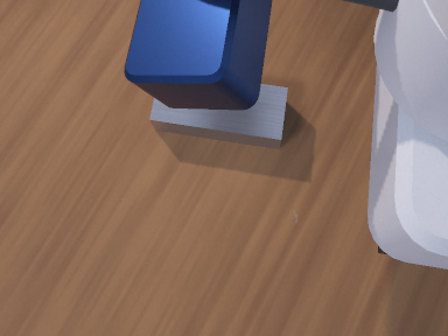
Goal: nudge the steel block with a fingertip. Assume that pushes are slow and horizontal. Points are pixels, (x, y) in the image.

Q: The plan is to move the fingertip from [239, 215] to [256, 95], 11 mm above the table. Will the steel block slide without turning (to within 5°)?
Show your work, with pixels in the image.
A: In the image, it goes mostly up.
The center of mass is at [220, 109].
The push's line passes right of the center of mass.
Pushing up, right of the center of mass, turns it counterclockwise.
Answer: No
